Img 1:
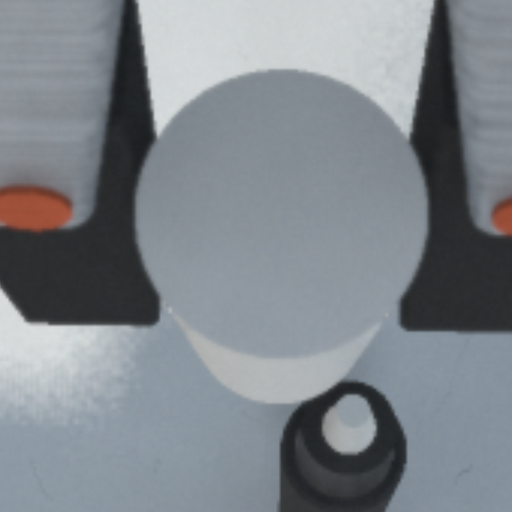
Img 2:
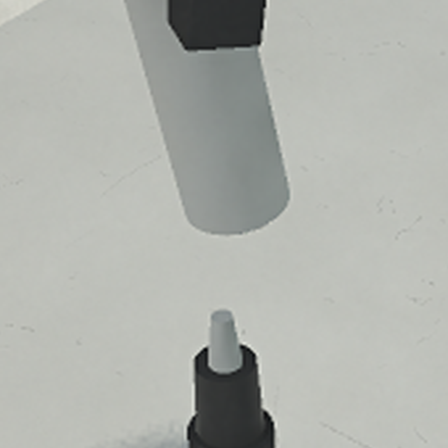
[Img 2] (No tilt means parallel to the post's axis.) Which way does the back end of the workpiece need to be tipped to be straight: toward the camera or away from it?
The back end needs to be tipped away from the camera.

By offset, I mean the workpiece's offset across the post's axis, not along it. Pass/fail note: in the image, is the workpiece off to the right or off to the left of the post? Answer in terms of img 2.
Off to the right

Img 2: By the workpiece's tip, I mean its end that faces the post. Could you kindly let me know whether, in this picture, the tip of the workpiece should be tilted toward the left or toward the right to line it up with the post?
The tip should be tilted toward the left.

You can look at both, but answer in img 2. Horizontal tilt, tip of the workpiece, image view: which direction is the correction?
Left

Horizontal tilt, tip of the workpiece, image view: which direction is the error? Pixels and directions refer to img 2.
Right

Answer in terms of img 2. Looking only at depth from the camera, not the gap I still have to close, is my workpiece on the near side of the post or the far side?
It's on the far side.
